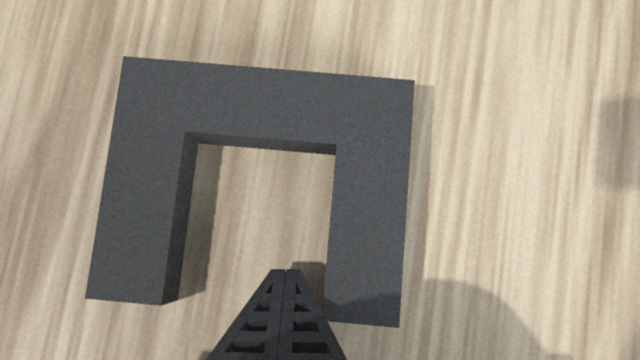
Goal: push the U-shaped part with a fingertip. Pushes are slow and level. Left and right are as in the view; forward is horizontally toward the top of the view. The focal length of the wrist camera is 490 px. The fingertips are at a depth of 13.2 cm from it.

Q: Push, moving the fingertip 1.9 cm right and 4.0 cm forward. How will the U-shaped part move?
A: It slides, and turns counterclockwise by about 35° (seen from above).
